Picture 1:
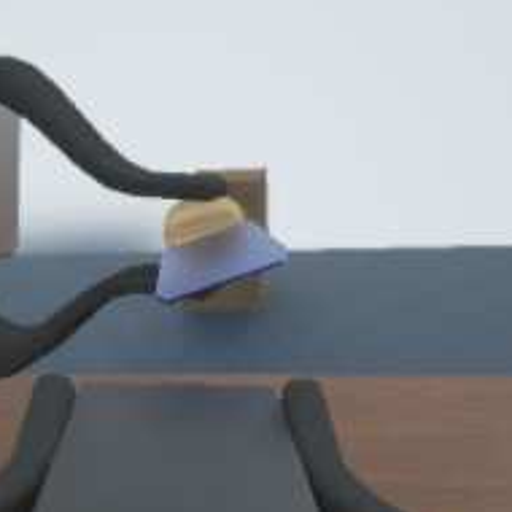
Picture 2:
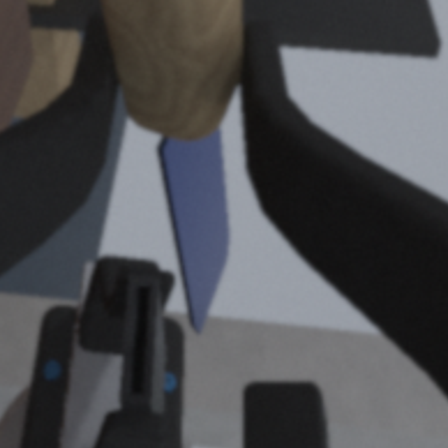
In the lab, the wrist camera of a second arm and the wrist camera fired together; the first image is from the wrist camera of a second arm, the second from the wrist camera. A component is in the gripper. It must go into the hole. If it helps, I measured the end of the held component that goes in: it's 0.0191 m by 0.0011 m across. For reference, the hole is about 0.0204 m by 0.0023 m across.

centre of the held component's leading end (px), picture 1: x=225, y=282
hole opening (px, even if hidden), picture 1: x=177, y=408
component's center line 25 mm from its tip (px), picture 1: x=216, y=261
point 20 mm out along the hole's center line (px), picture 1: x=178, y=362
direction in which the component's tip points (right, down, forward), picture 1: [-0.02, 0.12, -0.99]
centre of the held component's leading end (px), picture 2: x=213, y=295
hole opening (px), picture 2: x=139, y=335
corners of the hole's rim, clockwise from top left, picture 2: x=138, y=285, x=148, y=285, x=141, y=391, x=129, y=391
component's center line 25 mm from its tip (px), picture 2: x=205, y=238
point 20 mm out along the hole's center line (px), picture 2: x=133, y=294
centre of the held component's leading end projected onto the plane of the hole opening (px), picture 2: x=212, y=308
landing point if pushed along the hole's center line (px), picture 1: x=227, y=292

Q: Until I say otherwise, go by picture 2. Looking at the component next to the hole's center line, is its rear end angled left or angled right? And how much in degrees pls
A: 4° left

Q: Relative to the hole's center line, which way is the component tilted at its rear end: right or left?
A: left

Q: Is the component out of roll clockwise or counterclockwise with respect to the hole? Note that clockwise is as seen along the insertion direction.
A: clockwise

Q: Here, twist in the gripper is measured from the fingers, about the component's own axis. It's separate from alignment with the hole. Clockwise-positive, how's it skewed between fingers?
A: +20°

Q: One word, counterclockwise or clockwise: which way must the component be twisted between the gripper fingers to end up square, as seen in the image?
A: counterclockwise

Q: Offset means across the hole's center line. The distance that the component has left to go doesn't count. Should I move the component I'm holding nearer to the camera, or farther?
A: I should move it nearer.

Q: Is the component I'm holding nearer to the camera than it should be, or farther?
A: It's farther than it should be.

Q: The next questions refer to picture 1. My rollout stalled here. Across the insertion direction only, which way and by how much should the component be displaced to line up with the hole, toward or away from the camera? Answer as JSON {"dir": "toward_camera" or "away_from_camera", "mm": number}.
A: {"dir": "away_from_camera", "mm": 14.2}

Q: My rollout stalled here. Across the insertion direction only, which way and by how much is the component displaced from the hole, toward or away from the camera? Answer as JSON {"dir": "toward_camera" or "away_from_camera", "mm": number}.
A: {"dir": "toward_camera", "mm": 14.2}
